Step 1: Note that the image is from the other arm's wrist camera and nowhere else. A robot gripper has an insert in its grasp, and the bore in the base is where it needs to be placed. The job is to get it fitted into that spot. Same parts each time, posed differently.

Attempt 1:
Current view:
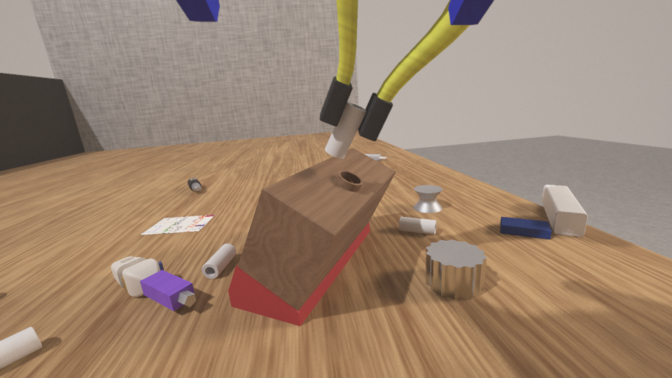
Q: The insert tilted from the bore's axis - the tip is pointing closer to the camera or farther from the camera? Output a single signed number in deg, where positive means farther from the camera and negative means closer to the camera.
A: -2.0
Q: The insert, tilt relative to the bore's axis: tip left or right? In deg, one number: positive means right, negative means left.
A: -1.9
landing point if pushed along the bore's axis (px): (328, 169)
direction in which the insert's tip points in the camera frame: [-0.40, 0.82, 0.41]
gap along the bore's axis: 10.0 mm

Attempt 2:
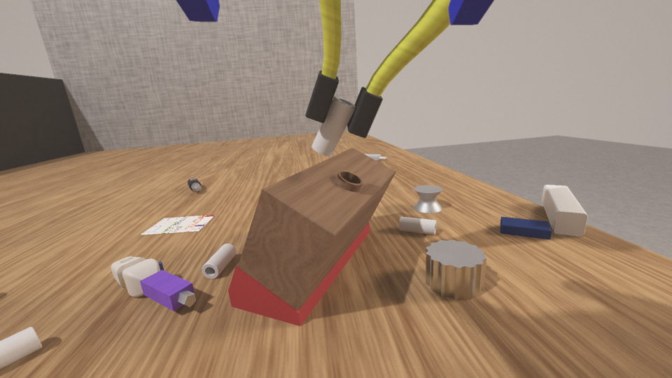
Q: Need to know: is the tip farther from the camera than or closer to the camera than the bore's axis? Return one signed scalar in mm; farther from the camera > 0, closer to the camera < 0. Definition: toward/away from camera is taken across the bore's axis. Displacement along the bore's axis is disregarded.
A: -8.4
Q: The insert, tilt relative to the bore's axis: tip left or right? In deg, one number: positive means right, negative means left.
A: -3.6
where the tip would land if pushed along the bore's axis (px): (314, 168)
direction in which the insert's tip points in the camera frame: [-0.43, 0.79, 0.43]
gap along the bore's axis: 11.1 mm

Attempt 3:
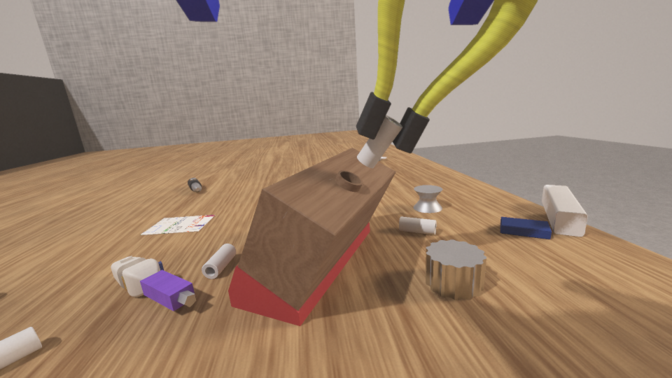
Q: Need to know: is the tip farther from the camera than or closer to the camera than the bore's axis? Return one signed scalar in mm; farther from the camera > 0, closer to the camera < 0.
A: 6.3
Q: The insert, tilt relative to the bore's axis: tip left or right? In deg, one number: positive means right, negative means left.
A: -8.7
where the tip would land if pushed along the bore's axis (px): (358, 176)
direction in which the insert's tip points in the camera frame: [-0.50, 0.75, 0.43]
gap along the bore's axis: 9.9 mm

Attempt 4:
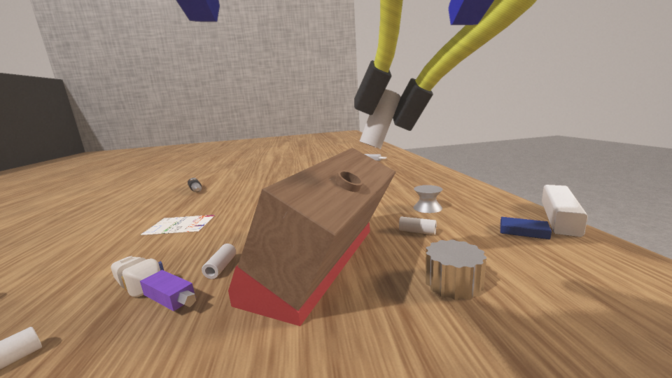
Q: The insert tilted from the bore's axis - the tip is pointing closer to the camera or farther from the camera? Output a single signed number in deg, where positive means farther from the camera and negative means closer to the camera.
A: -17.4
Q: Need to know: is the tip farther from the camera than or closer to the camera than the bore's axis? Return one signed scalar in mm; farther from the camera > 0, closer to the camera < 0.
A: -6.3
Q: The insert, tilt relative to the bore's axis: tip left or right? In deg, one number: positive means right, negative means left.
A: 4.7
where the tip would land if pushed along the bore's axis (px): (352, 183)
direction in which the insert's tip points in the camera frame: [-0.34, 0.93, 0.15]
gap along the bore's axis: 23.2 mm

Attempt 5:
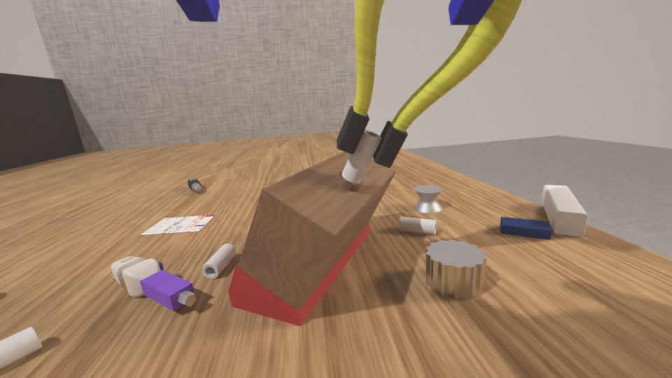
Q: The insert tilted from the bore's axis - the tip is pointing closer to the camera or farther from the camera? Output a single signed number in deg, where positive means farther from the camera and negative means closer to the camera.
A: 0.1
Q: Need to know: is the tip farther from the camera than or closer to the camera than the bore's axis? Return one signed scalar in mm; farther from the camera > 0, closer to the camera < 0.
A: -0.4
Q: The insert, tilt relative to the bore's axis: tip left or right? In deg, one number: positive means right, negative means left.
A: -0.1
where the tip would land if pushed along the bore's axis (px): (350, 178)
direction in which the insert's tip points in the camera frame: [-0.37, 0.82, 0.44]
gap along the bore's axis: 0.2 mm

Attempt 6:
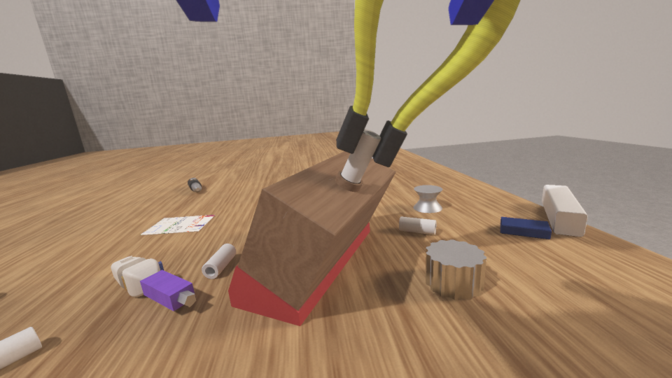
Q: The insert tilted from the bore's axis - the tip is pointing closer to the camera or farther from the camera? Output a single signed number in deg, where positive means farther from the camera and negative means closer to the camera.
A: 0.0
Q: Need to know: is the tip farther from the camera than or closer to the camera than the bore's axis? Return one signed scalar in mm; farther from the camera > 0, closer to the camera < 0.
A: 0.0
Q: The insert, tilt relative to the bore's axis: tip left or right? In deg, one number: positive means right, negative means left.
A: 0.0
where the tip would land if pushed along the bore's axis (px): (350, 177)
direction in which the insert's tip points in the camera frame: [-0.37, 0.82, 0.44]
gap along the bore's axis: 0.2 mm

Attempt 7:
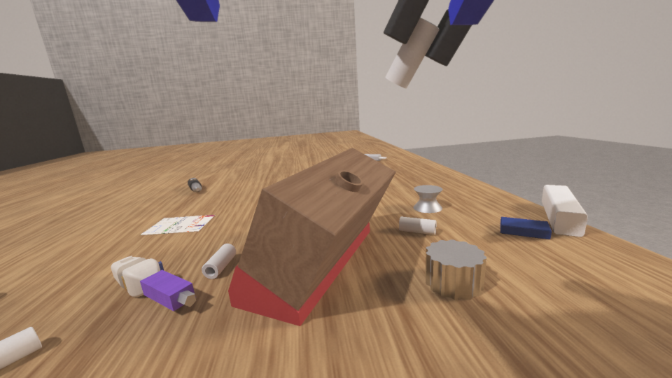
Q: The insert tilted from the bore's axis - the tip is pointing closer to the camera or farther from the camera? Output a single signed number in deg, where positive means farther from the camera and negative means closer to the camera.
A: 1.0
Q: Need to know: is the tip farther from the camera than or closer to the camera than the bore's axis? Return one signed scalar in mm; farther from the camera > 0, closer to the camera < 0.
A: -1.5
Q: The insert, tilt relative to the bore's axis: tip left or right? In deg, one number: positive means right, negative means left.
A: -3.3
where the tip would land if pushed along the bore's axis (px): (350, 178)
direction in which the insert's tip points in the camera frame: [-0.42, 0.79, 0.46]
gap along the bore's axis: 54.3 mm

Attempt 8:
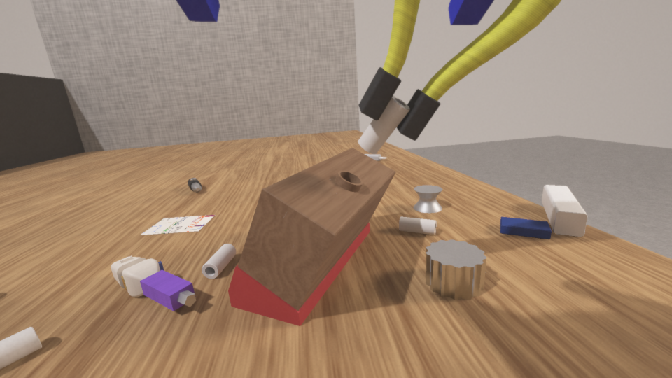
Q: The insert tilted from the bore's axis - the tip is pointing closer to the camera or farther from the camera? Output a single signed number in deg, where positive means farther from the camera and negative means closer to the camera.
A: 4.4
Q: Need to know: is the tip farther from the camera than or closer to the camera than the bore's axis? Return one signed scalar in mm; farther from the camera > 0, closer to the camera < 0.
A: -4.7
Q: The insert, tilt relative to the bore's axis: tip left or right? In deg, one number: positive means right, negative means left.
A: -10.5
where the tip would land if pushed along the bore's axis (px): (351, 181)
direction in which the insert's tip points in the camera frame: [-0.51, 0.70, 0.51]
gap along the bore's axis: 21.4 mm
